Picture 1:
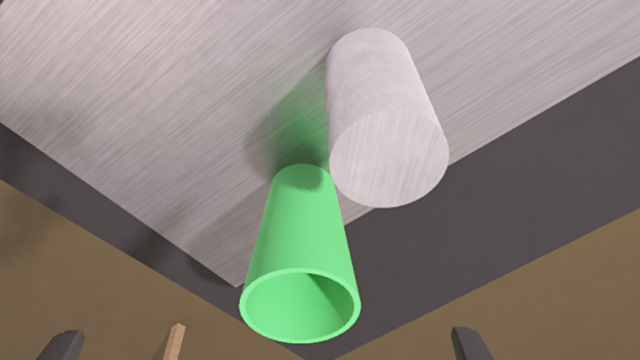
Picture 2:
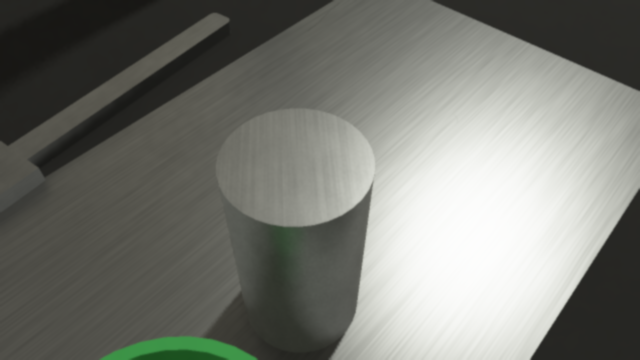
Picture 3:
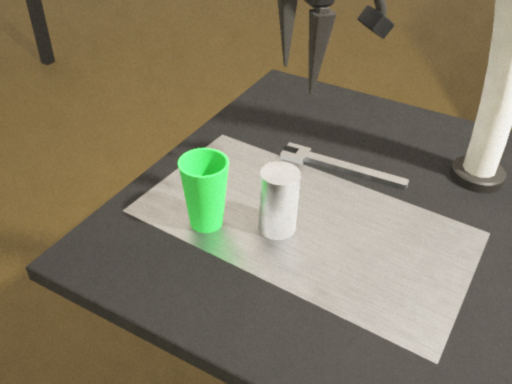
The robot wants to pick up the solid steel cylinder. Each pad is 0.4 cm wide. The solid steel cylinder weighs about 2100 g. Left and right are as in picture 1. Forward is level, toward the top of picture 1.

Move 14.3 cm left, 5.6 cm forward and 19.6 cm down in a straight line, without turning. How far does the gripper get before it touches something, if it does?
All the way
